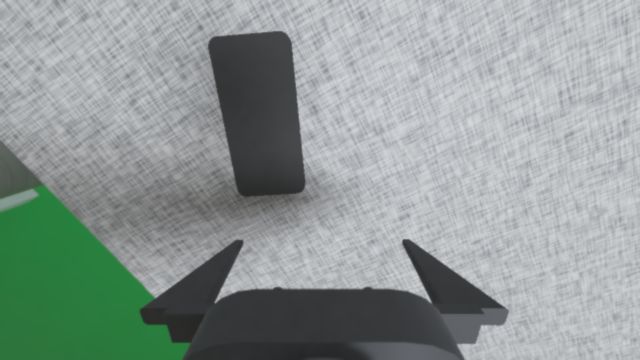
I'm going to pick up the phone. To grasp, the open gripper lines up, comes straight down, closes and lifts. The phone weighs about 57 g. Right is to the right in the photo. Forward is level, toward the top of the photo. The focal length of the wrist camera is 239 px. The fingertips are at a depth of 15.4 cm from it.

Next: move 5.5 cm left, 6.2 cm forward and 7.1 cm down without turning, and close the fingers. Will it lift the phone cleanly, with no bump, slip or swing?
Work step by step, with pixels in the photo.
Open fingertips: (195, 128) and (317, 127)
Their height above the table: 1.7 cm
Way in: clear.
Between the pads: nothing. They close 0.9 cm short of it.
Answer: No

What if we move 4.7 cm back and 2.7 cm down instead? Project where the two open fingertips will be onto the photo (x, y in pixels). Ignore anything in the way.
(260, 271) and (384, 271)

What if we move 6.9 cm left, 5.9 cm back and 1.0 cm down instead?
(165, 299) and (298, 299)

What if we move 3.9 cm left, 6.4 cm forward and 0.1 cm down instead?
(163, 143) and (345, 142)
